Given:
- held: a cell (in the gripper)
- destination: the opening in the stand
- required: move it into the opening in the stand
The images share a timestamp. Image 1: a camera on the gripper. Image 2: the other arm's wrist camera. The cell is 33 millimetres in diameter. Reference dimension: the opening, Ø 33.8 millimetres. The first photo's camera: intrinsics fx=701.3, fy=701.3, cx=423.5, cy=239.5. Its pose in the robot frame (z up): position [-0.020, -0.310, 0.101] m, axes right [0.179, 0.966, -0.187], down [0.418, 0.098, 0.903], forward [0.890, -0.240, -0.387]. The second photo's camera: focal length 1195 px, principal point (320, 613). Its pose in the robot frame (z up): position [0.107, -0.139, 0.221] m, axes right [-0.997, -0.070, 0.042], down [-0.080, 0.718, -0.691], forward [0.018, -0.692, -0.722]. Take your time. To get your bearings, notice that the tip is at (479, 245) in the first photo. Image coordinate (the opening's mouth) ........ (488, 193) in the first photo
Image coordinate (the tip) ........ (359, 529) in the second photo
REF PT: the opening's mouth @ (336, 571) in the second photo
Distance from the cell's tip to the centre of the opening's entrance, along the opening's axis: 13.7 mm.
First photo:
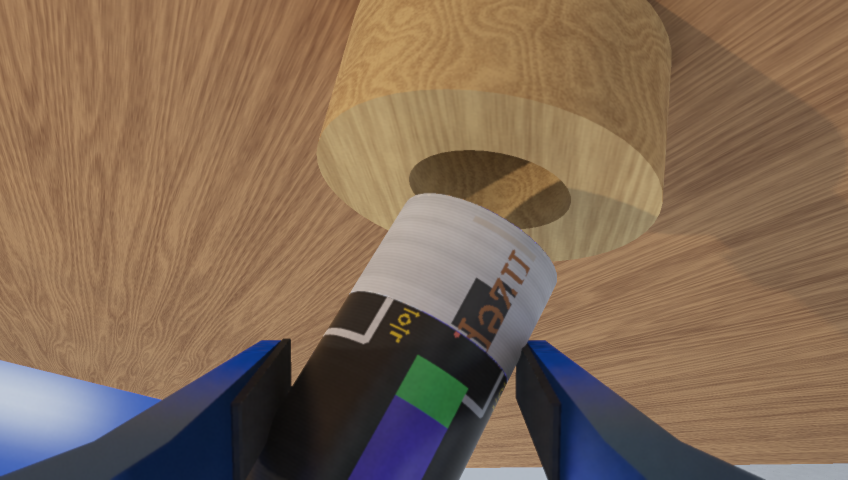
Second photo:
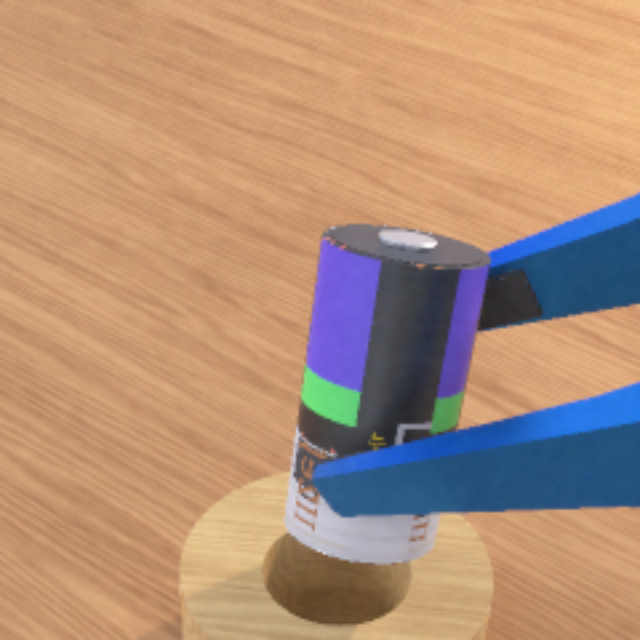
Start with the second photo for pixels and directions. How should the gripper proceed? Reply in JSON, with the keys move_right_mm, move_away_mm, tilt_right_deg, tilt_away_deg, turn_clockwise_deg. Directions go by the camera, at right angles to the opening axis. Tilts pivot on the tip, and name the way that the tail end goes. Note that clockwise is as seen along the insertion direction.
{"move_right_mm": -4.3, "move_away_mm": 0.7, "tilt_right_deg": -4, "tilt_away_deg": -17, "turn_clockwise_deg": 0}
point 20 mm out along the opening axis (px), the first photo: (473, 282)
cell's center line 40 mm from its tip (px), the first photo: (376, 430)
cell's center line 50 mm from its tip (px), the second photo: (397, 300)
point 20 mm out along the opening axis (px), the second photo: (341, 504)
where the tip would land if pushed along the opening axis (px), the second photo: (355, 574)
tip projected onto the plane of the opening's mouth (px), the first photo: (489, 183)

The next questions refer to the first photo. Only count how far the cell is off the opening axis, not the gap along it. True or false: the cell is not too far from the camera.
True

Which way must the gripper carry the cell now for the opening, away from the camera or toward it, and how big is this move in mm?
Away from the camera, 4.3 mm.

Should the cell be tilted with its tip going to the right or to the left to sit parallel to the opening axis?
left

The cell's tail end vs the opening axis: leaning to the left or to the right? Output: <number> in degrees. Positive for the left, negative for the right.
18
